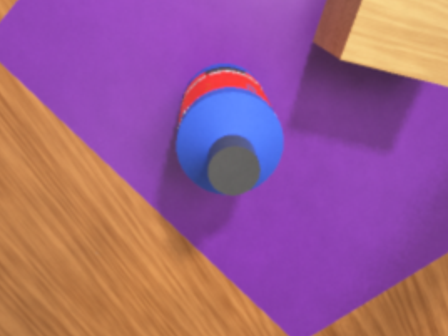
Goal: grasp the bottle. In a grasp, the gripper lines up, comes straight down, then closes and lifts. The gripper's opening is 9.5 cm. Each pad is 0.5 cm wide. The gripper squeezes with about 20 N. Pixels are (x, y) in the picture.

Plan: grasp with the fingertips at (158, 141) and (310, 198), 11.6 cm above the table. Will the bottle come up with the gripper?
Yes.
